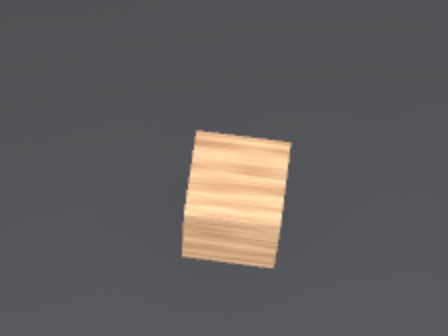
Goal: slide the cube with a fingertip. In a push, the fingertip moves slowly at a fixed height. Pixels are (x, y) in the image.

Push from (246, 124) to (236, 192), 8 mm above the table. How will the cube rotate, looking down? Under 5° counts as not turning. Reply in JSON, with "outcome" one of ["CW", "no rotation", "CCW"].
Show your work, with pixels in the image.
In the image, it goes mostly down.
The center of mass is at (235, 200). Projected to the push's height, it's at (234, 212).
The push's line passes through the center of mass.
Pushing down, through the center of mass, slides it with almost no turn.
Answer: {"outcome": "no rotation"}
